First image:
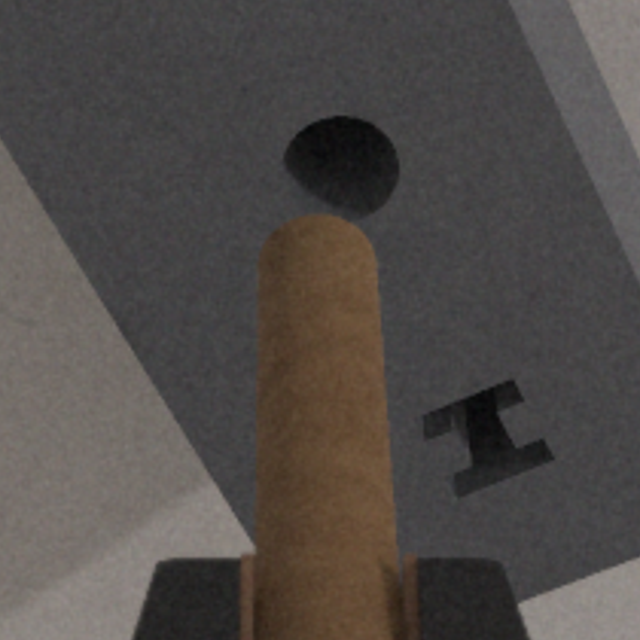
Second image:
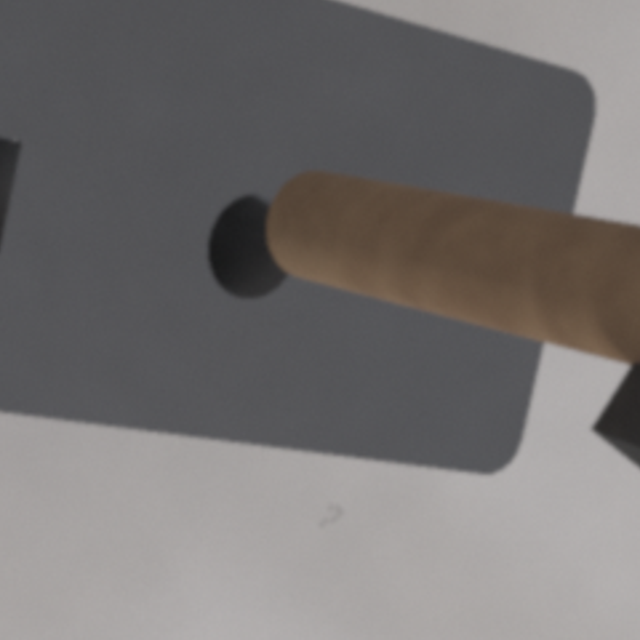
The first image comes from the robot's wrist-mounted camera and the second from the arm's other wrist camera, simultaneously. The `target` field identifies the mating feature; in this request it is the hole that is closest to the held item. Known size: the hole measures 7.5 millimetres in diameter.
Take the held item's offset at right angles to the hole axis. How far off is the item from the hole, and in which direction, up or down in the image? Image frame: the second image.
2 mm up
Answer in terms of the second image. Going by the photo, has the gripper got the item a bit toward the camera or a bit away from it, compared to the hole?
A bit toward the camera, 1 mm.
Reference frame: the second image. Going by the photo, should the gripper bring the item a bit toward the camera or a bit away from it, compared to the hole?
A bit away from the camera, 1 mm.
